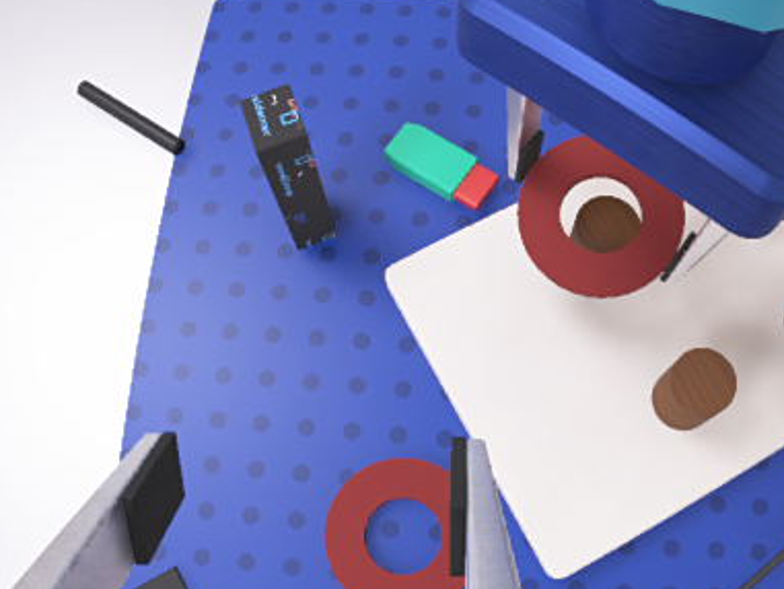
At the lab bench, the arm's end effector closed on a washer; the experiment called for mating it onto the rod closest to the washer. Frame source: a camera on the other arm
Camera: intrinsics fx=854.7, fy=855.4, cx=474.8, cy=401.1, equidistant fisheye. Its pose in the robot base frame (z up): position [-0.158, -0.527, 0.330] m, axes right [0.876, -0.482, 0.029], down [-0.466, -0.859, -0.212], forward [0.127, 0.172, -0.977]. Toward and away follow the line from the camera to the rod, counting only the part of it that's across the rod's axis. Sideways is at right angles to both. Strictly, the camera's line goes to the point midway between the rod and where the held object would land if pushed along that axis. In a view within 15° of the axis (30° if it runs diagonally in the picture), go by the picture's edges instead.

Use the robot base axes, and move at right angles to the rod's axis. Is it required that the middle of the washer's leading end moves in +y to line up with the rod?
no
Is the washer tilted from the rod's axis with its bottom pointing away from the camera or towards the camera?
away
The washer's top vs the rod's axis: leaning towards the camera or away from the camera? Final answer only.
towards
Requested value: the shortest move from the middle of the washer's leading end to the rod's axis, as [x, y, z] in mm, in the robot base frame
[4.0, -1.7, 0.0]
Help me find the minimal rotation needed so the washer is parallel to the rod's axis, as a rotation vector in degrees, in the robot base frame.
[-5, 11, 0]
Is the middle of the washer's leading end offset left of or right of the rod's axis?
left
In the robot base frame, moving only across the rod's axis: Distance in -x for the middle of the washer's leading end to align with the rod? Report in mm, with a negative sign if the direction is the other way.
-4.0
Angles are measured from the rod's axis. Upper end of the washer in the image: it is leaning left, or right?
left
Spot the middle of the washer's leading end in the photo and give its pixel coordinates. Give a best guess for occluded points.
[600, 216]
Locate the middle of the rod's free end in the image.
[608, 225]
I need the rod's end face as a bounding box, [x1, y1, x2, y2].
[575, 195, 641, 256]
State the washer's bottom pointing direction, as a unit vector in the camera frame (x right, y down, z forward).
[0.10, 0.04, 0.99]
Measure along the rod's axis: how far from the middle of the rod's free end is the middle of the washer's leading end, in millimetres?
8.6 mm
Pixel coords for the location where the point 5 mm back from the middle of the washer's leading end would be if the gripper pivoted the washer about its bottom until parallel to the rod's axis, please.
[603, 210]
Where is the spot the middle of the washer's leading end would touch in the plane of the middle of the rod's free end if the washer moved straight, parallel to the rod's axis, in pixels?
[597, 226]
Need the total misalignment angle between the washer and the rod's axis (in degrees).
12.3
